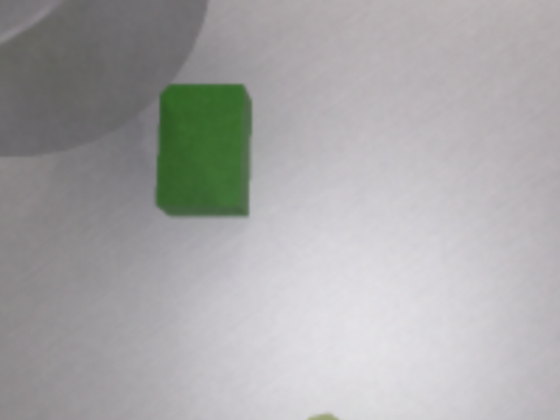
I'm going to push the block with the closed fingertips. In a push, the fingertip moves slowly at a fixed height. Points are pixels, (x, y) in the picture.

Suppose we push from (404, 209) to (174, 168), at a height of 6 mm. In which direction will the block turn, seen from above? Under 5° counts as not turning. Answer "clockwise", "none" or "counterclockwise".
clockwise
